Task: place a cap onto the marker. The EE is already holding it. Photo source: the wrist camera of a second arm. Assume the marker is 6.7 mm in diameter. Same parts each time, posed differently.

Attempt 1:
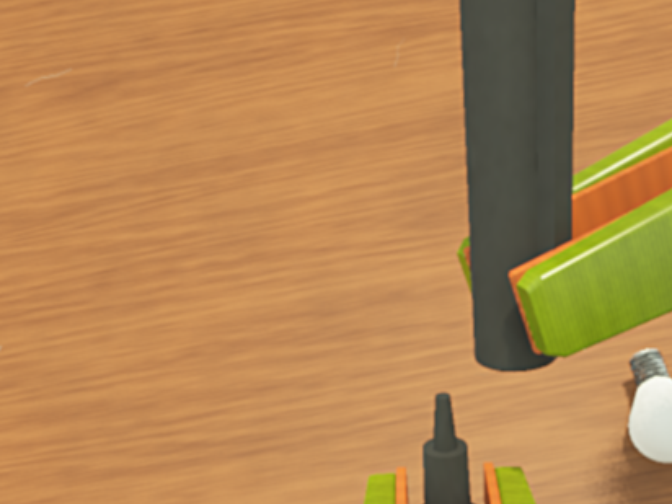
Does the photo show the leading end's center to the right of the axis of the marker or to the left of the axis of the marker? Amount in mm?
9.6 mm right
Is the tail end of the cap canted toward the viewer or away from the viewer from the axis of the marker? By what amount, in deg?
1° away
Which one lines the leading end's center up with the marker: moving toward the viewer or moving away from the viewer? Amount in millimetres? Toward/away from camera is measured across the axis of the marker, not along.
5.5 mm toward
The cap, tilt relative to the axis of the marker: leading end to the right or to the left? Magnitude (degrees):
1° right
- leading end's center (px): (515, 357)

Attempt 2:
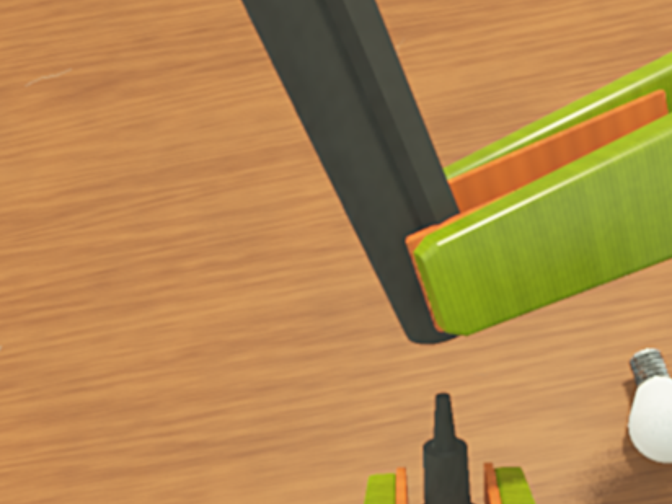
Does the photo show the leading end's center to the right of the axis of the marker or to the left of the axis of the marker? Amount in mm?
1.1 mm right
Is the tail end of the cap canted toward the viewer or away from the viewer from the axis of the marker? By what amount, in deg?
10° toward
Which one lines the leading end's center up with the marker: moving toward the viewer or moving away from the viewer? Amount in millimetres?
1.6 mm away
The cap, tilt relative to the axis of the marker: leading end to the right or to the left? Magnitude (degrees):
19° right
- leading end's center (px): (448, 318)

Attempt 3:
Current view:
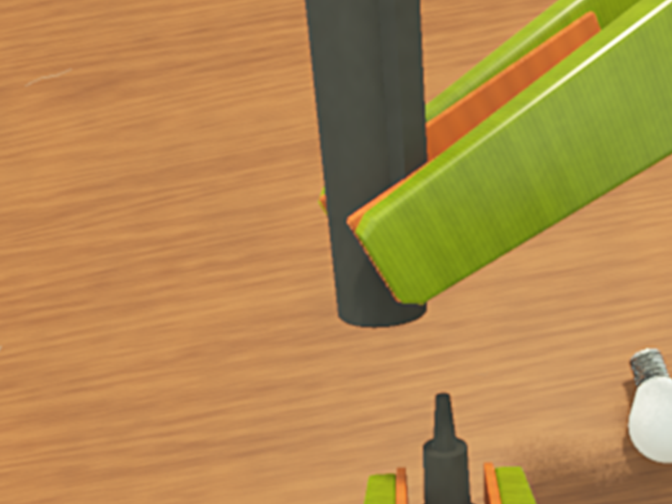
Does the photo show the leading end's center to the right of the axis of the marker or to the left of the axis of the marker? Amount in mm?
6.9 mm left
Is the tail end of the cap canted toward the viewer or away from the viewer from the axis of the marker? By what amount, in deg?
0°
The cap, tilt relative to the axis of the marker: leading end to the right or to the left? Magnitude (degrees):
0°
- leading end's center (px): (382, 313)

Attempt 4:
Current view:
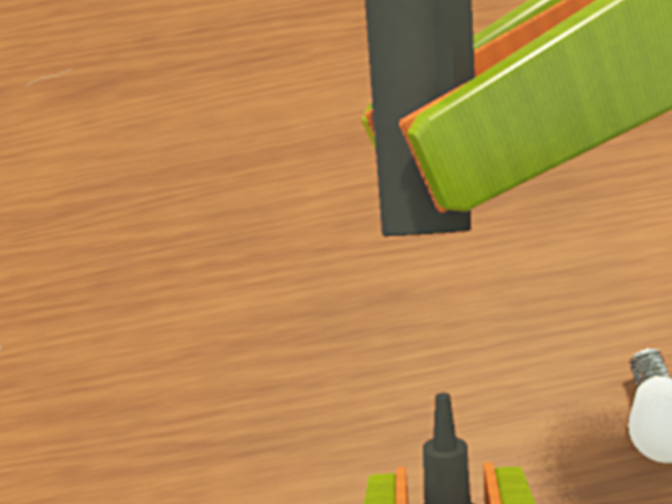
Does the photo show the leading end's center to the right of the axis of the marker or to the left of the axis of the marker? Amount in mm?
1.0 mm left
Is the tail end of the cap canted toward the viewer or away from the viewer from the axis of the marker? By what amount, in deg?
12° away
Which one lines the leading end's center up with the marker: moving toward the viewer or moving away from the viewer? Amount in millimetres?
3.8 mm toward
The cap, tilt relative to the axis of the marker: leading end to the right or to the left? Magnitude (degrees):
1° right
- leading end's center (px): (426, 234)

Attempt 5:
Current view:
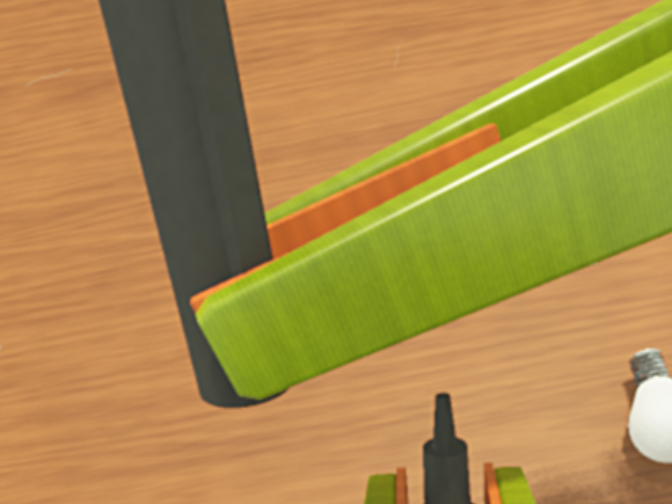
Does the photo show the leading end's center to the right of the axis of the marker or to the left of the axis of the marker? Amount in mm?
23.4 mm left
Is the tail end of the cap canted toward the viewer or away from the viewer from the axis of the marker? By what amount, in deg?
3° toward
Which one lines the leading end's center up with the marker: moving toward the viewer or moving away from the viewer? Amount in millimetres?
5.5 mm away
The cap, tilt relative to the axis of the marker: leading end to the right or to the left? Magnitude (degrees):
2° right
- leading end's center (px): (248, 386)

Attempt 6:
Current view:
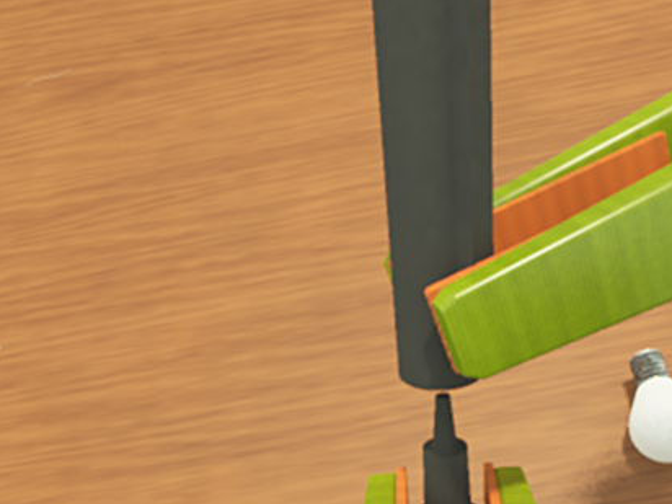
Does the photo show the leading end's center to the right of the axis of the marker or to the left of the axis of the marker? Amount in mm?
0.0 mm
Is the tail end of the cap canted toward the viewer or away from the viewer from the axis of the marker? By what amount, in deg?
0°
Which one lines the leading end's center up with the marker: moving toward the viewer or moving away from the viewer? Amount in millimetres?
0.0 mm
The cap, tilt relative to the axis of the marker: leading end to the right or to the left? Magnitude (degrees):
0°
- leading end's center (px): (441, 374)

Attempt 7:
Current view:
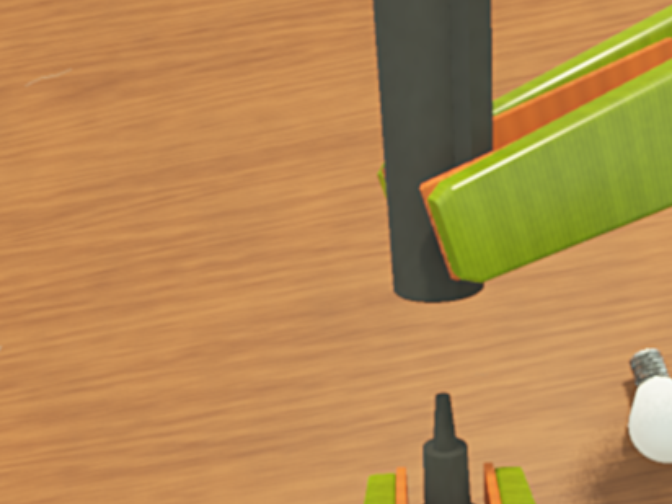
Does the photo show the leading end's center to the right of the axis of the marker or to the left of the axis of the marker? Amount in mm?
0.1 mm right
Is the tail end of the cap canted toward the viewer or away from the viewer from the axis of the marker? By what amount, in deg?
0°
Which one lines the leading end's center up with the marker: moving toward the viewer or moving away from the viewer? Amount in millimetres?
0.0 mm
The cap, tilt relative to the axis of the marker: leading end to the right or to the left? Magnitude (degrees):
0°
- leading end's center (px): (438, 289)

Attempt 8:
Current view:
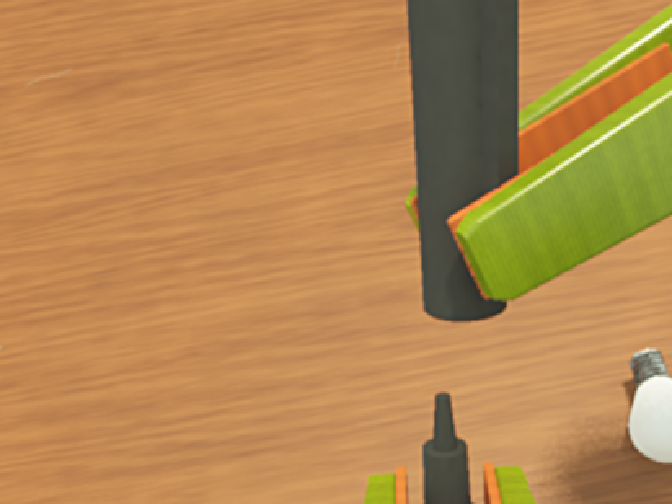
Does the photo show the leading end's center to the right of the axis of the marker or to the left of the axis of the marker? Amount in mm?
3.3 mm right
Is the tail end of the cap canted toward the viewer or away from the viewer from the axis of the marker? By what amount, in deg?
0°
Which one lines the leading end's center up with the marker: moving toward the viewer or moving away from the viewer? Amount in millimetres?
7.1 mm toward
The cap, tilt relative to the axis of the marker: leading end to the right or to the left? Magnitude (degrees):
0°
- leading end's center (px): (465, 308)
